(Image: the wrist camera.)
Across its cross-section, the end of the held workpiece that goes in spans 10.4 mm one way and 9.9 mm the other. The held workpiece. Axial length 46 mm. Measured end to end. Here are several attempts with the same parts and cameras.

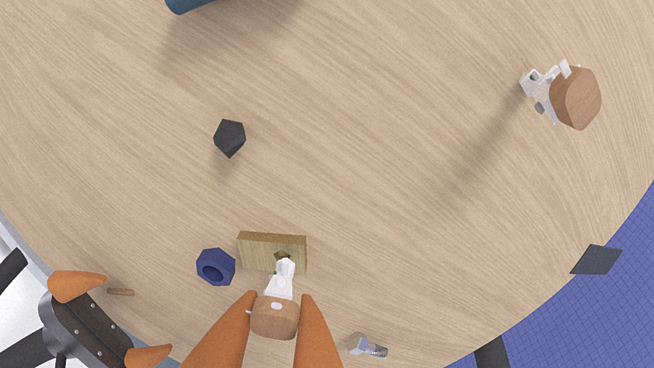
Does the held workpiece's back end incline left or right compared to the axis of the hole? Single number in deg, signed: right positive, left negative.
2

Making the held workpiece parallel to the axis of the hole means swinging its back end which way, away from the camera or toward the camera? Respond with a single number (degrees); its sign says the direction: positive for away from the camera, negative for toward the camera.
1

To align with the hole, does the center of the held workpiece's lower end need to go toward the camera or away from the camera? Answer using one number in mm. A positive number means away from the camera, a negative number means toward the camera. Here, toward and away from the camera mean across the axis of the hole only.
2.2
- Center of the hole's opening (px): (282,256)
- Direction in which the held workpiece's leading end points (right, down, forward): [0.03, -0.45, 0.89]
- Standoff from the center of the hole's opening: 6.6 mm

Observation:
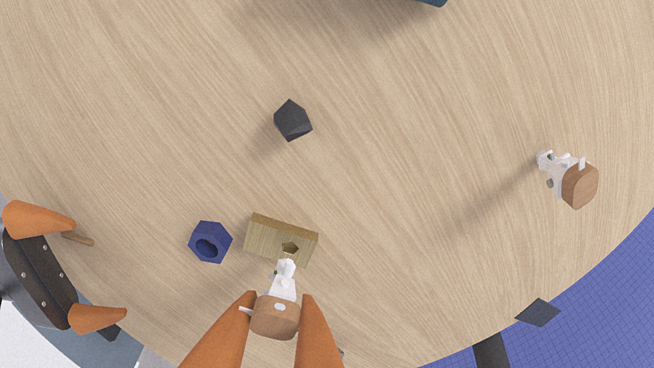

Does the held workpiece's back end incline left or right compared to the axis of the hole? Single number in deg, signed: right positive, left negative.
0

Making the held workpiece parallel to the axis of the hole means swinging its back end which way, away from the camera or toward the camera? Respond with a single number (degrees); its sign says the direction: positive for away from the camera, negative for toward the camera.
0

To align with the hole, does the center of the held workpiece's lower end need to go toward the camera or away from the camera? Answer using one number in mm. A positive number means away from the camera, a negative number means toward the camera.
-3.9
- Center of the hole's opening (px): (290,248)
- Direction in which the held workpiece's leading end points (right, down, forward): [0.03, -0.45, 0.89]
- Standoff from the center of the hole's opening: 9.9 mm

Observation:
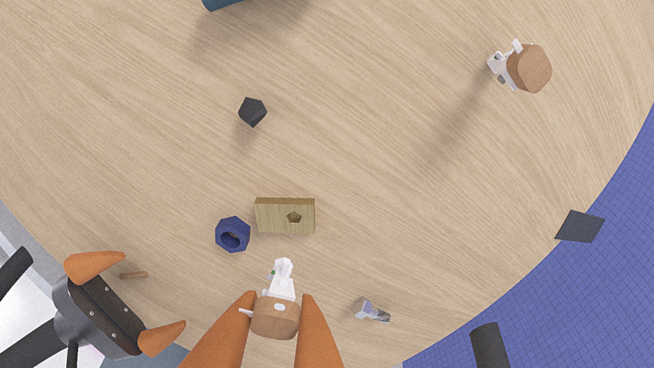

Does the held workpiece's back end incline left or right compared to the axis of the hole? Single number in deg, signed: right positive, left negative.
3

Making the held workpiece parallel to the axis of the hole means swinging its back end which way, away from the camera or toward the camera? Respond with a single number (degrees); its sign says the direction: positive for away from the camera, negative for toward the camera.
-1

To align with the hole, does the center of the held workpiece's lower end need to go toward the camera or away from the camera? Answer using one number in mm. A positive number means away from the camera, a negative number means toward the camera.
-4.3
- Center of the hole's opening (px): (294,217)
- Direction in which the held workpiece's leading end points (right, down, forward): [-0.01, -0.46, 0.89]
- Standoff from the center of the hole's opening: 41.6 mm
